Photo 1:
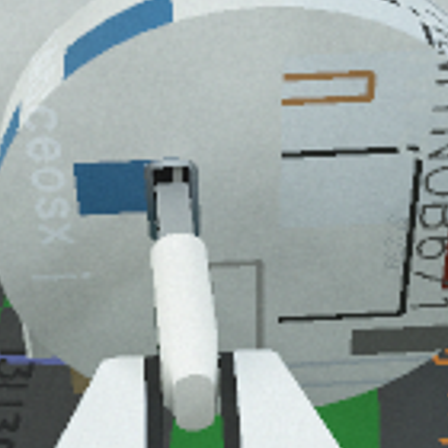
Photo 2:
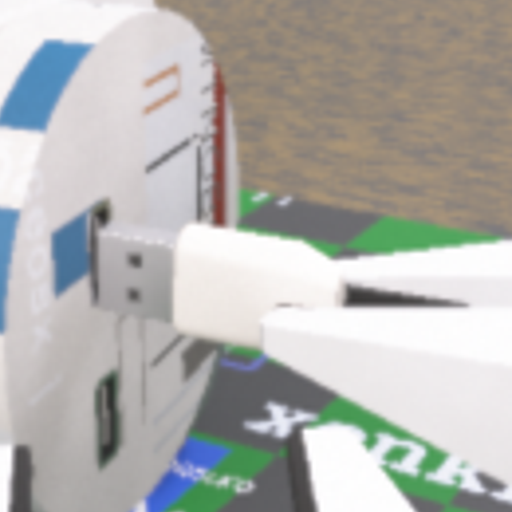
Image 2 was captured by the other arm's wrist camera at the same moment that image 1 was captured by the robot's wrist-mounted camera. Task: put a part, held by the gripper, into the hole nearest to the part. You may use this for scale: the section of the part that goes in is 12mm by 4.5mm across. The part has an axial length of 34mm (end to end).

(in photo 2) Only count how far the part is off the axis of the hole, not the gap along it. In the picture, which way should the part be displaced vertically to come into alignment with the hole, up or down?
Up
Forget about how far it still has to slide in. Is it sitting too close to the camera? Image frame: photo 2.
No
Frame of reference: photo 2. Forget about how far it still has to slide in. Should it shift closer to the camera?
Yes
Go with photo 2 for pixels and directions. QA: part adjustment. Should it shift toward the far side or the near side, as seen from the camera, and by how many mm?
Near side, 1 mm
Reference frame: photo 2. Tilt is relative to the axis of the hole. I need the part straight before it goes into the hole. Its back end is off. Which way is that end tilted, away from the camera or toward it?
Away from the camera.
